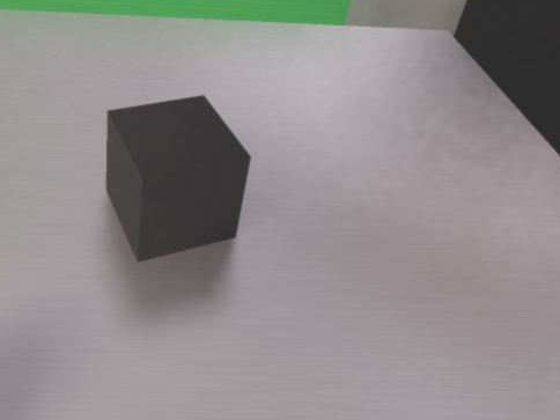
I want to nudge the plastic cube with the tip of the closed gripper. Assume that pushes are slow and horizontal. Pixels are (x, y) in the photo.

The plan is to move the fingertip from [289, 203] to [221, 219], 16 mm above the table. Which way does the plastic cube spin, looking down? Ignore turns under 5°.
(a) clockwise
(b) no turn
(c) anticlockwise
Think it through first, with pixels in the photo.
In the photo, it goes mostly left.
The center of mass is at [172, 174]. Projected to the push's height, it's at [170, 191].
The push's line passes below the center of mass.
Pushing left, below the center of mass, turns it clockwise.
Answer: a
